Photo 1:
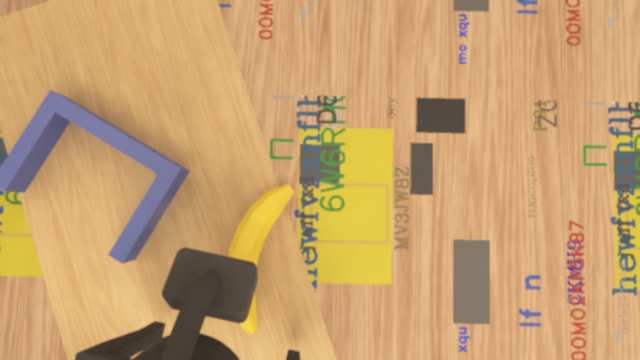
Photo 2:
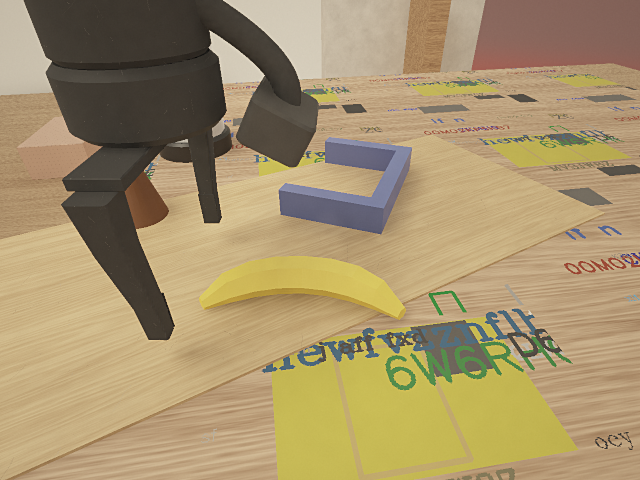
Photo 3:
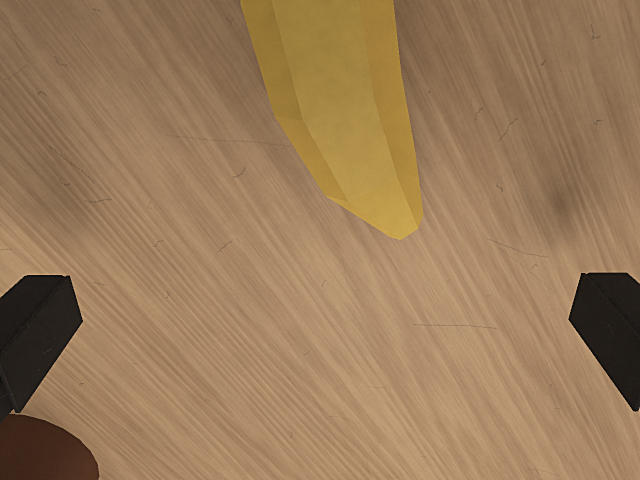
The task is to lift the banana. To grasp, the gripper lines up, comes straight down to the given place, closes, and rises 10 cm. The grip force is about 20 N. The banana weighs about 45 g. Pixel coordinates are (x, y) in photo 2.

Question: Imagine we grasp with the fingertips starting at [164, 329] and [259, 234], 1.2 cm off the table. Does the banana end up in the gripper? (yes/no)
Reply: no
